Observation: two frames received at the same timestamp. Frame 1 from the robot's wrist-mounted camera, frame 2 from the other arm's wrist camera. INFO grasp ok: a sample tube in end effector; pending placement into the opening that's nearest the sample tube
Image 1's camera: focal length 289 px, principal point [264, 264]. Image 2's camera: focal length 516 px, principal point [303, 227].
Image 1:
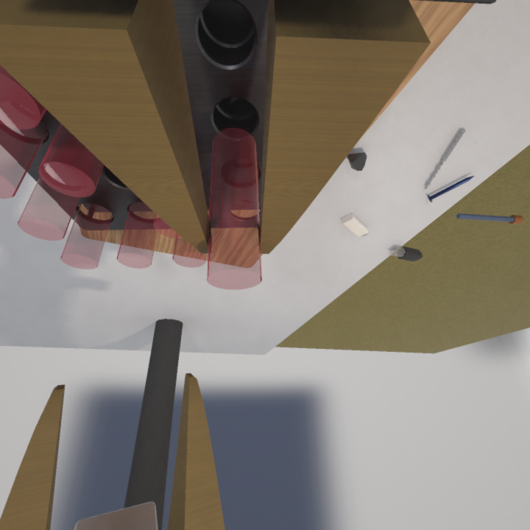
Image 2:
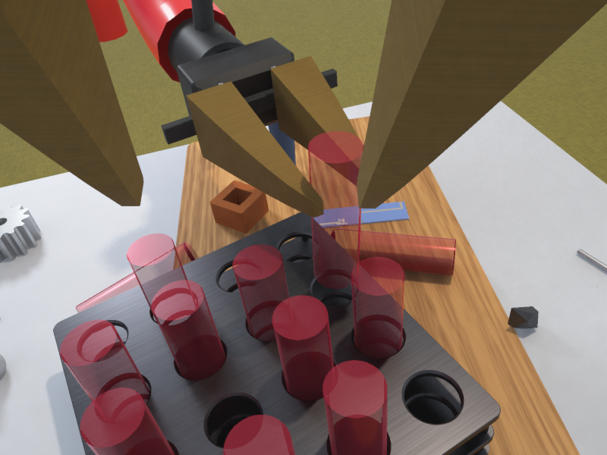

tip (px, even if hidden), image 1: [234, 144]
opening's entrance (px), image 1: [235, 120]
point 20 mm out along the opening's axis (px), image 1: [234, 143]
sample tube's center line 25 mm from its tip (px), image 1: [234, 178]
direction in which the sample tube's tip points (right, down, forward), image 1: [-0.05, -0.91, 0.42]
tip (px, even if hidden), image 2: [336, 272]
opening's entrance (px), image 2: [334, 286]
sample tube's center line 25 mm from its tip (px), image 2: [336, 241]
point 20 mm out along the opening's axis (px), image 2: [332, 263]
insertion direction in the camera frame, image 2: [0.10, 0.75, 0.66]
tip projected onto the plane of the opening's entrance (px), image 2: [337, 291]
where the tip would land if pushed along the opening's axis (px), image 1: [235, 126]

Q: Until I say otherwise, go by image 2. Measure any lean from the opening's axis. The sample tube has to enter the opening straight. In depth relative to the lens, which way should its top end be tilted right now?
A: Away from the lens

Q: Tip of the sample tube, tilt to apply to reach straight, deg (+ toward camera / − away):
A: 2.3°

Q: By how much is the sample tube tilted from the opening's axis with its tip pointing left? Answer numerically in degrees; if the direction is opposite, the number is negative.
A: 3.2

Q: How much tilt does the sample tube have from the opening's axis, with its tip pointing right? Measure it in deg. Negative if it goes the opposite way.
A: -3.2

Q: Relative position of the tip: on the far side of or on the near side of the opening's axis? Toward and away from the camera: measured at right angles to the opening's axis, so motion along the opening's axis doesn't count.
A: near side

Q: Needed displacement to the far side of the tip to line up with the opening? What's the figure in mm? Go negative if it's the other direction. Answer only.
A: 4.0

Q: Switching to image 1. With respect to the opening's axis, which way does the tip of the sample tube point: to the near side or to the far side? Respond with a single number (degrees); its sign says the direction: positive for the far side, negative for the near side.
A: -3.3
